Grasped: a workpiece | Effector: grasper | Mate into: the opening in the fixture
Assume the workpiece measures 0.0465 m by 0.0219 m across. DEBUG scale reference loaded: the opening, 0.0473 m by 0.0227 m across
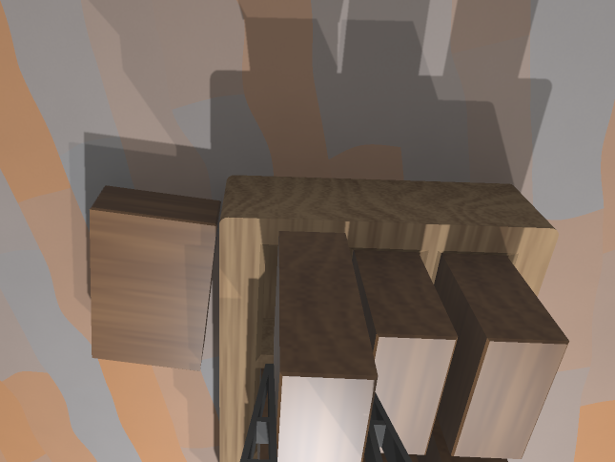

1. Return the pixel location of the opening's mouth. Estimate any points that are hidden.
(294, 308)
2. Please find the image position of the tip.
(307, 290)
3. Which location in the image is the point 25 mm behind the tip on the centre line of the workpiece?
(310, 333)
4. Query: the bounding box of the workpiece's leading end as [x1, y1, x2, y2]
[275, 231, 343, 341]
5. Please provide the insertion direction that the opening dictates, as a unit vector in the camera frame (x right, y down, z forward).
[0.04, -0.52, 0.85]
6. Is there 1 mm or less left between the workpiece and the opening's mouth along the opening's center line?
Yes
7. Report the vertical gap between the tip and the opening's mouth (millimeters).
0.3
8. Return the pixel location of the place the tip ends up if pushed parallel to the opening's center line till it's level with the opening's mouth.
(307, 289)
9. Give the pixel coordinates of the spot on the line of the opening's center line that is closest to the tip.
(294, 308)
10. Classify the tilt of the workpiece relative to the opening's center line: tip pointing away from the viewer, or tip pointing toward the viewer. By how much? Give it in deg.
0°
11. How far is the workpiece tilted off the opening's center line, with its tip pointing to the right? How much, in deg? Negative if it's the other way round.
1
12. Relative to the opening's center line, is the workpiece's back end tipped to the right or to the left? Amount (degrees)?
1° left
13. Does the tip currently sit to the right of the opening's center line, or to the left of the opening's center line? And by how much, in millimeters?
5.0 mm right
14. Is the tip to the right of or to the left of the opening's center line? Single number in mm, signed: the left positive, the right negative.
-5.0
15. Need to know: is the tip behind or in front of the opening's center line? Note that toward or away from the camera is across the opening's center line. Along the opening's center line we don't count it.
In front
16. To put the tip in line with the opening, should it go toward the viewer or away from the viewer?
Away
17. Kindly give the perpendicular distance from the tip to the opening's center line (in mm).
9.0
